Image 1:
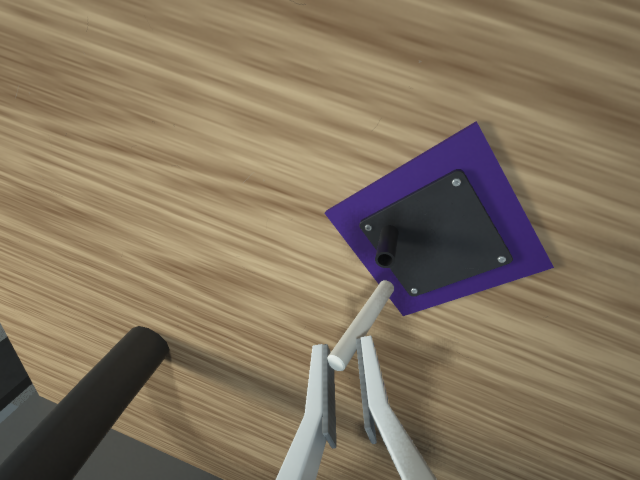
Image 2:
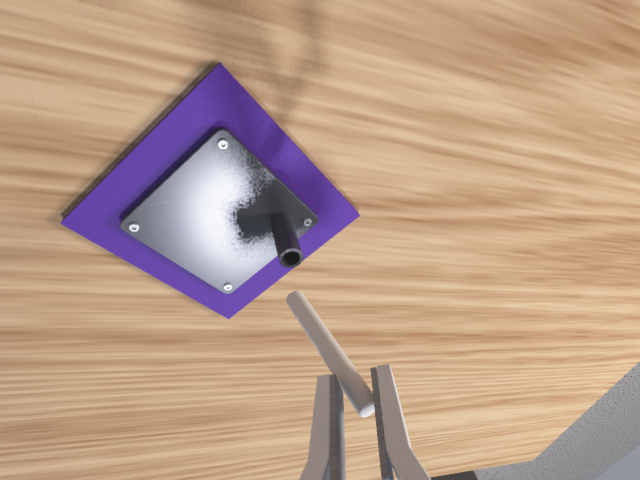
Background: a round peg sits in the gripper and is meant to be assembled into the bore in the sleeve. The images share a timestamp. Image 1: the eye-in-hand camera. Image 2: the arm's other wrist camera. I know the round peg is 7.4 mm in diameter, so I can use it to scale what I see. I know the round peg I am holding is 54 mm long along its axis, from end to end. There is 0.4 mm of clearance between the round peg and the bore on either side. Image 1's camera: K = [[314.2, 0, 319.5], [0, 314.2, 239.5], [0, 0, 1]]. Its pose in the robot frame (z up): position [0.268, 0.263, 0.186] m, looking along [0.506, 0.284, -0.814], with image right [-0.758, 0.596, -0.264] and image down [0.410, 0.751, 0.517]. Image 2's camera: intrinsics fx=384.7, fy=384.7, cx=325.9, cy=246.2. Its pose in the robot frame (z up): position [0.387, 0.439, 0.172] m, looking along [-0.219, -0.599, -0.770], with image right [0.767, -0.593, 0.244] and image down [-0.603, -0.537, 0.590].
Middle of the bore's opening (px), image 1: x=384, y=260
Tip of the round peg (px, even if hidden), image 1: x=387, y=286
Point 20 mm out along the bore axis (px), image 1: x=381, y=282
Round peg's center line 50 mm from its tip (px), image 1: x=340, y=357
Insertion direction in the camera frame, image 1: [0.26, -0.52, 0.81]
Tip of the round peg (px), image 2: x=293, y=296
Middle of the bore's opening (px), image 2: x=291, y=258
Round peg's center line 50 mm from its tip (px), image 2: x=363, y=400
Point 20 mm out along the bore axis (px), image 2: x=299, y=288
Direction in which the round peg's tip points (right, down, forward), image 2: [-0.50, -0.56, 0.66]
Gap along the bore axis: 23.2 mm
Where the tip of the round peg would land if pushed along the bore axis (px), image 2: x=284, y=261
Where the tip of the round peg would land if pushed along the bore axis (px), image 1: x=390, y=259
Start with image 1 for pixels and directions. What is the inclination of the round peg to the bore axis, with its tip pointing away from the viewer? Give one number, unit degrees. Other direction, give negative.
3
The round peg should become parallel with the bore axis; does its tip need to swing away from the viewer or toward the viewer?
Toward
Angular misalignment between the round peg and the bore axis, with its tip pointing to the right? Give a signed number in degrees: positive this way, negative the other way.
16
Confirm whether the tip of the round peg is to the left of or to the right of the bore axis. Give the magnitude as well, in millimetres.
Right, 3.2 mm
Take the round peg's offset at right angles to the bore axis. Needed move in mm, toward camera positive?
-0.9 mm
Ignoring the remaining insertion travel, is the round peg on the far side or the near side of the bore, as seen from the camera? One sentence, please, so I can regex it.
It is on the near side.
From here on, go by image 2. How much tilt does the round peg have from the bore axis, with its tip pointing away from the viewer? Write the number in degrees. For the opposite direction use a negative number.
-5
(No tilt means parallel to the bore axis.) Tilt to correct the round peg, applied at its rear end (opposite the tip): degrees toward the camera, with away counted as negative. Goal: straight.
5°
